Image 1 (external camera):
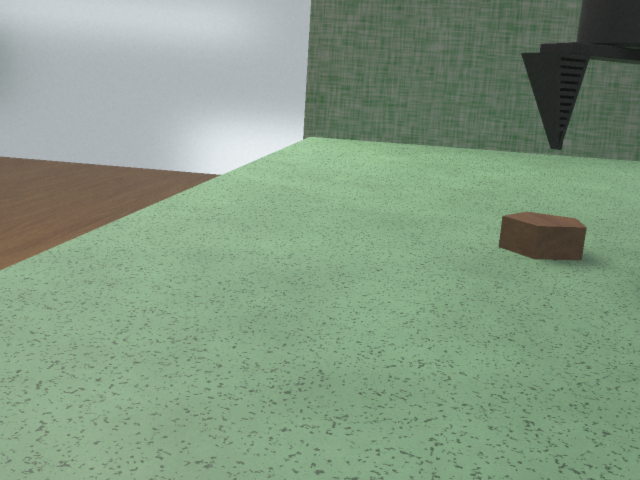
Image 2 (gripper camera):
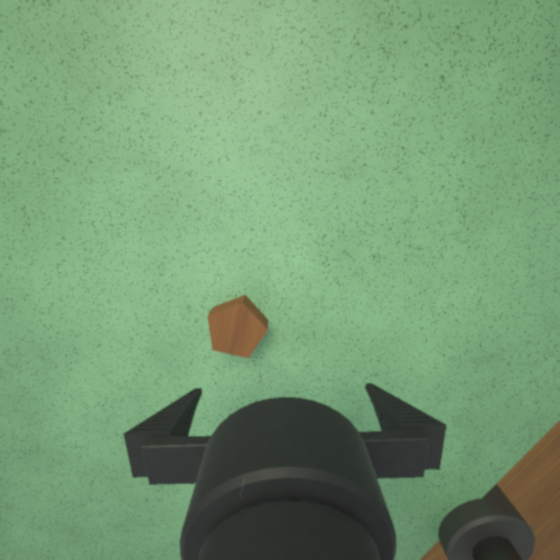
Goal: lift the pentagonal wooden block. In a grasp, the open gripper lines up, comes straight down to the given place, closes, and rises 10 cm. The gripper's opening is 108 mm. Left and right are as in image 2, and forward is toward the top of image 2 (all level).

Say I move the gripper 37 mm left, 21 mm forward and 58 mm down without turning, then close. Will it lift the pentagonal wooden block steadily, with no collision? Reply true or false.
true

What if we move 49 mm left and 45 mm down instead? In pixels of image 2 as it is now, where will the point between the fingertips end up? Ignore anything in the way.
[222, 353]

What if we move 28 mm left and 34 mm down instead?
[246, 360]
